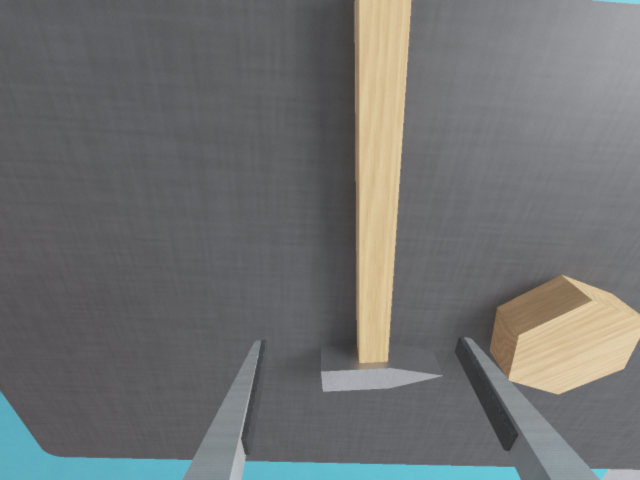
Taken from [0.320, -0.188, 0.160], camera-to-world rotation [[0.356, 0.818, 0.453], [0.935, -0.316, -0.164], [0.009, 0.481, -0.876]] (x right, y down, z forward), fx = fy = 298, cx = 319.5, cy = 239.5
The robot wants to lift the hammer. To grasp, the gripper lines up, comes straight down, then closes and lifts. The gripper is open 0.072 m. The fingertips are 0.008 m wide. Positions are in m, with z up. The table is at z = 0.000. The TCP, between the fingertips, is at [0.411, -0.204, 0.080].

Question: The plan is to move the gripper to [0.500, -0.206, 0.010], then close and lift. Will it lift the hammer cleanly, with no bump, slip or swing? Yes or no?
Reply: Yes

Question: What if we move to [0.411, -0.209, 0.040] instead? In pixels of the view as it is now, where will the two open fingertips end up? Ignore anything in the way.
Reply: [271, 285] and [414, 283]

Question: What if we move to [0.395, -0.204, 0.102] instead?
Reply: [234, 371] and [479, 368]

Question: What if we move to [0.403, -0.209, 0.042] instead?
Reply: [263, 276] and [412, 274]

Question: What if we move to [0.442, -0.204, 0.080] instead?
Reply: [299, 394] and [467, 391]

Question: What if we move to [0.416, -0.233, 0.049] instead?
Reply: [229, 319] and [374, 317]

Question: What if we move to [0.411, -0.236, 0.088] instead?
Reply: [188, 386] and [381, 383]

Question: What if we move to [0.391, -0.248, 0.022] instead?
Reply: [193, 259] and [326, 257]

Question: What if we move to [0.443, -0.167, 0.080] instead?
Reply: [384, 375] and [558, 372]
